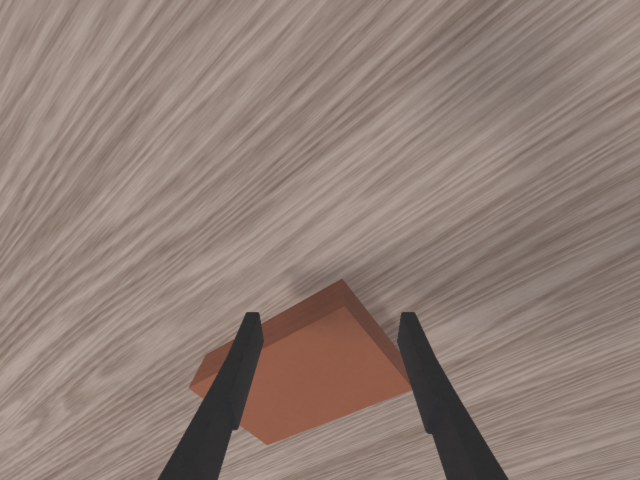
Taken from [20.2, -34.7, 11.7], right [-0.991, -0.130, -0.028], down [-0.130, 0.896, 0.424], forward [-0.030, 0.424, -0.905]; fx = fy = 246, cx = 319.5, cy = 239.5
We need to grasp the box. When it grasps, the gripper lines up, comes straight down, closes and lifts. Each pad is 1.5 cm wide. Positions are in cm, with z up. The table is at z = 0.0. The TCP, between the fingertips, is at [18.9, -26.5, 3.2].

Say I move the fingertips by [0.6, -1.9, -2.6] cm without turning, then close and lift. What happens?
The fingers miss it, and close on air.

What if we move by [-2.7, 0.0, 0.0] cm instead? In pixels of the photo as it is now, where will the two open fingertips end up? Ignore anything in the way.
[320, 333] and [457, 334]

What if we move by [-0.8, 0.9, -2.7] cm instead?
[287, 305] and [396, 305]

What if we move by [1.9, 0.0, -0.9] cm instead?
[227, 309] and [355, 309]

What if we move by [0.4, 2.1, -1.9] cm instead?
[261, 329] and [372, 329]
